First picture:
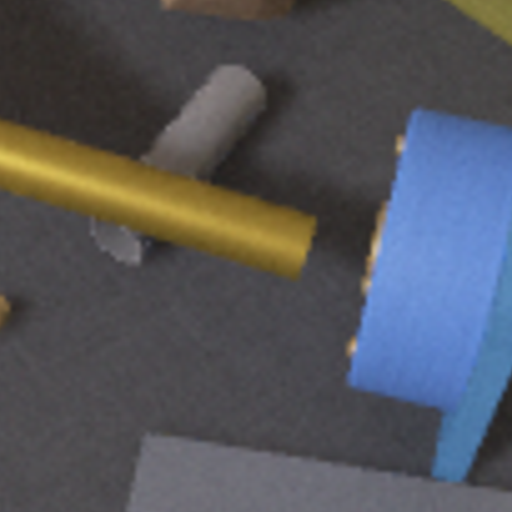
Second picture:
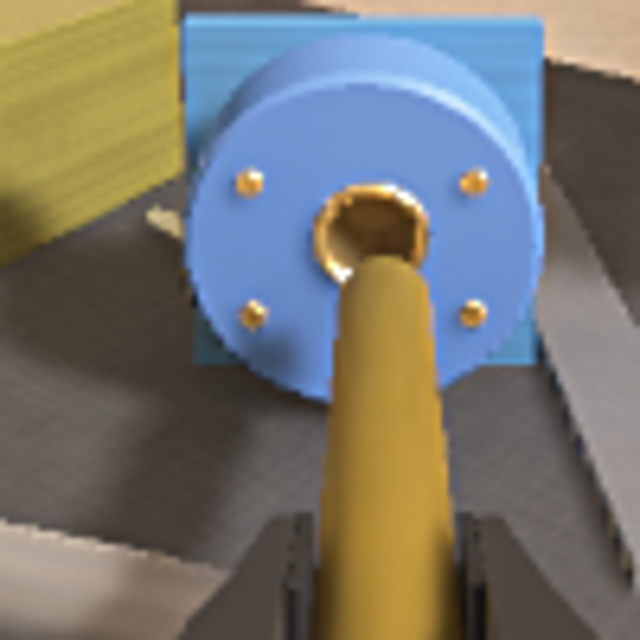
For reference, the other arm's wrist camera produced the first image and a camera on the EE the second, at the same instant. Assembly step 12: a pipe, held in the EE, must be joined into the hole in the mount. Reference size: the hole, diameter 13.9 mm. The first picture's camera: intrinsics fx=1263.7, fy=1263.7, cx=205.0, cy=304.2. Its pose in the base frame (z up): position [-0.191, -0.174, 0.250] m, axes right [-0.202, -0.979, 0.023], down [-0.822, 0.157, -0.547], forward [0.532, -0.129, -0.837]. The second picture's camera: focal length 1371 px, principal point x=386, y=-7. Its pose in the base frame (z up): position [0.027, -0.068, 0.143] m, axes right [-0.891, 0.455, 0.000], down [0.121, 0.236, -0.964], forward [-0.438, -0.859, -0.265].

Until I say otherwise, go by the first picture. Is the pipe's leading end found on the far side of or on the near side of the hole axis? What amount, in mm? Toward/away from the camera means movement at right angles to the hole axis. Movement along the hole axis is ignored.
far side, 1.7 mm

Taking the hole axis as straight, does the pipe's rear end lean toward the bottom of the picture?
no

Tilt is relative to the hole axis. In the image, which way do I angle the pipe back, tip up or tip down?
Tip up

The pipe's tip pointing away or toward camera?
away

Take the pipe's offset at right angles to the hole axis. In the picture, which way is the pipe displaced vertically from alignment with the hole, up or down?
Down
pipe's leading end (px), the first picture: x=306, y=249
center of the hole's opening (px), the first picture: x=372, y=245
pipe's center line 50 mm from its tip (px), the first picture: x=65, y=174
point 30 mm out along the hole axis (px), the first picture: x=223, y=211
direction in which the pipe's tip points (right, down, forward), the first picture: [0.95, 0.30, -0.02]
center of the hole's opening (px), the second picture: x=371, y=240
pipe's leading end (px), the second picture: x=383, y=300
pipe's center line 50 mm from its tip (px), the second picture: x=385, y=468
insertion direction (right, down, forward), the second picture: [-0.01, -0.27, 0.96]
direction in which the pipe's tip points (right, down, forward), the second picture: [0.00, -0.14, 0.99]
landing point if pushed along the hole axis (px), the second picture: x=383, y=261
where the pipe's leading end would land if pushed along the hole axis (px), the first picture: x=368, y=263

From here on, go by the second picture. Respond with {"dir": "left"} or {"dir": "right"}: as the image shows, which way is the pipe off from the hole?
{"dir": "right"}
